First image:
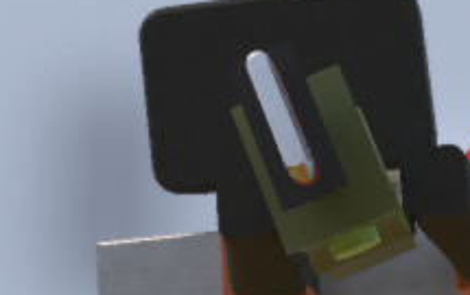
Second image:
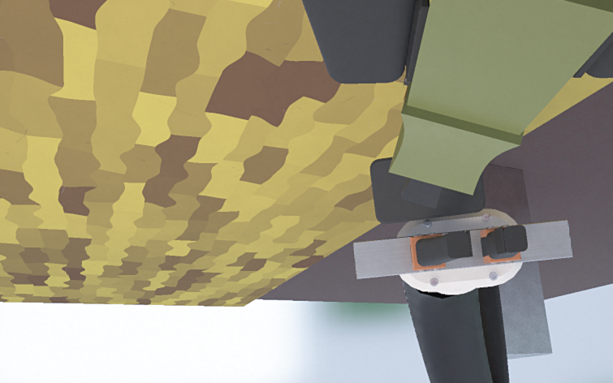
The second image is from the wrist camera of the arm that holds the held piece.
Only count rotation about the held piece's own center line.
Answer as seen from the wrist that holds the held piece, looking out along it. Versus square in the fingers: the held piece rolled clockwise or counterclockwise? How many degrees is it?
17° clockwise

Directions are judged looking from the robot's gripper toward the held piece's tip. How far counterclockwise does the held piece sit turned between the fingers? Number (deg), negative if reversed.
-17

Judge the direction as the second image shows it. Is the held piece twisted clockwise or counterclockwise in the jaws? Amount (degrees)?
17° clockwise
